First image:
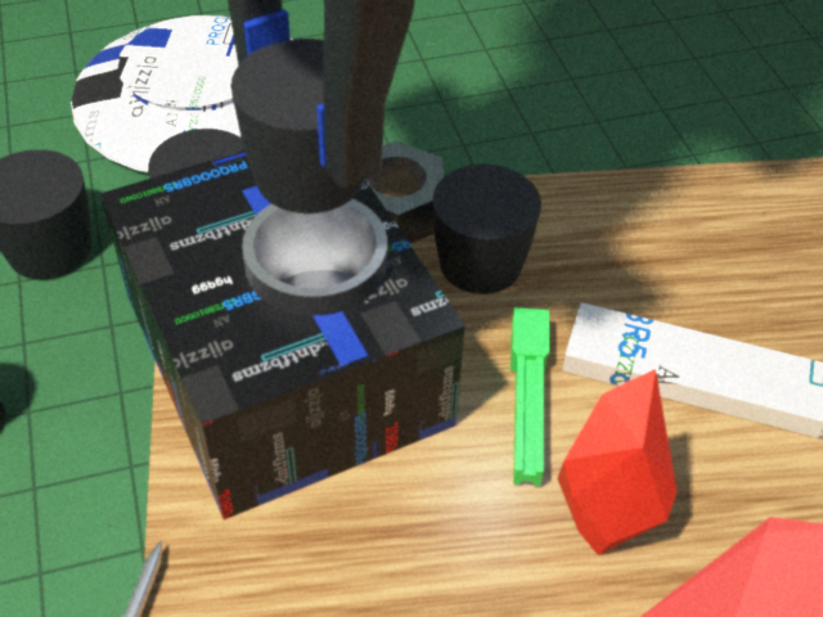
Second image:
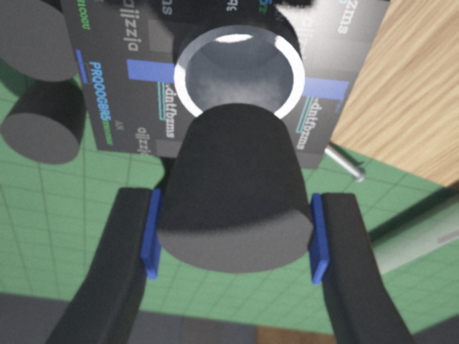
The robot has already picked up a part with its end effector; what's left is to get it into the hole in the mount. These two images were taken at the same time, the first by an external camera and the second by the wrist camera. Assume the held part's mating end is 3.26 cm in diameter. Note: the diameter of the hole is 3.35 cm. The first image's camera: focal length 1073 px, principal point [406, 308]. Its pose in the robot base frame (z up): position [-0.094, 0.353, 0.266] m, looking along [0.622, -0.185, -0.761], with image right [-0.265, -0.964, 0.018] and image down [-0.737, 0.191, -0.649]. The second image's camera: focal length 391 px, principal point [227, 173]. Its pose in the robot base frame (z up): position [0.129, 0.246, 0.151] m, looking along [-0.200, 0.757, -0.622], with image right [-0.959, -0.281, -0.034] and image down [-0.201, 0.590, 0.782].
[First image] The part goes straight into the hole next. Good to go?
Yes. It's lined up and straight, so push it straight in.
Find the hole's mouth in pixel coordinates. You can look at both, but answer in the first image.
[315, 242]
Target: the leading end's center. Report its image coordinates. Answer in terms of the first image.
[310, 175]
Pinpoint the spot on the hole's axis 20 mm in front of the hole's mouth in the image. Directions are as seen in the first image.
[311, 188]
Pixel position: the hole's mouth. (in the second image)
[239, 84]
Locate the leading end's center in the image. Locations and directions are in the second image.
[237, 142]
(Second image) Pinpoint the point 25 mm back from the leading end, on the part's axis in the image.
[235, 222]
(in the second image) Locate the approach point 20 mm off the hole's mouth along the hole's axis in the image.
[237, 130]
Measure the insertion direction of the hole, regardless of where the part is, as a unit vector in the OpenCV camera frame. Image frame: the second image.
[0.03, -0.78, 0.62]
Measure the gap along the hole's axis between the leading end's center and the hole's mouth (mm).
24.3 mm
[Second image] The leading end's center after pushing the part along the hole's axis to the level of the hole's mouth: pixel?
[239, 84]
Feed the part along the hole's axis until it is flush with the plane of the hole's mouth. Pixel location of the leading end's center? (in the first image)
[314, 242]
